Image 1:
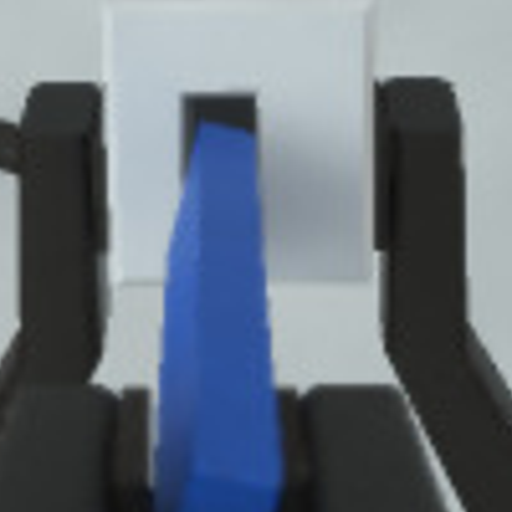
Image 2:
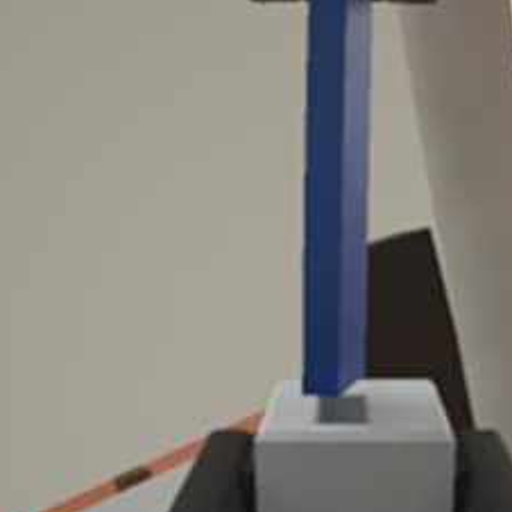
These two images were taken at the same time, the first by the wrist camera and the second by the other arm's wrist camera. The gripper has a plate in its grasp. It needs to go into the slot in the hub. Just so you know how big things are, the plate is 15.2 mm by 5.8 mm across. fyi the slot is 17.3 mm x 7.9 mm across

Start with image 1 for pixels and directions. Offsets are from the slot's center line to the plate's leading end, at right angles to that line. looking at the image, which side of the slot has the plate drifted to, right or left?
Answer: left
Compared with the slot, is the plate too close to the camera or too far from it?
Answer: Too far
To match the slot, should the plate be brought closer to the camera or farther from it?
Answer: Closer
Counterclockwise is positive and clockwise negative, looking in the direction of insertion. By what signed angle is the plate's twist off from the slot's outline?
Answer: -15°
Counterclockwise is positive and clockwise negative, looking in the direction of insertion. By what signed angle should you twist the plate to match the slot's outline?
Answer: +15°
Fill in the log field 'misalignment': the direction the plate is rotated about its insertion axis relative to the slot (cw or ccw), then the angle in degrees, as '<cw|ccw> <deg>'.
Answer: cw 15
